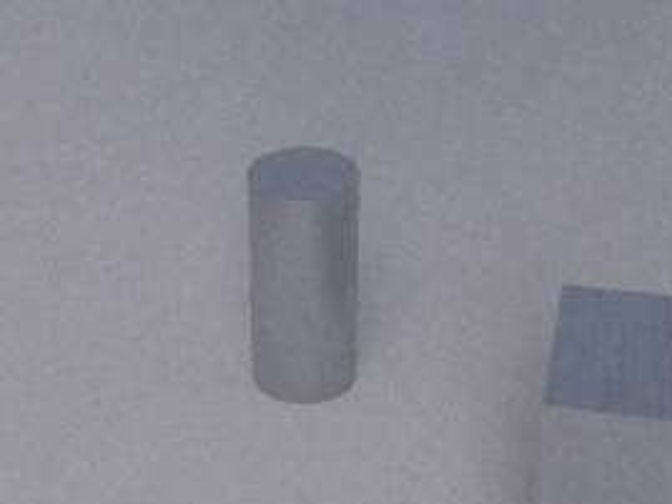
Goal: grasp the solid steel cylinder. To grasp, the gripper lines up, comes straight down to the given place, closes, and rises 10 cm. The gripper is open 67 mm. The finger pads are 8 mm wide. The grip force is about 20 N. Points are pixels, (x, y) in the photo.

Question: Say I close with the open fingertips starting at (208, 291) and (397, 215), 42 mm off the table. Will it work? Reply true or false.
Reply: true
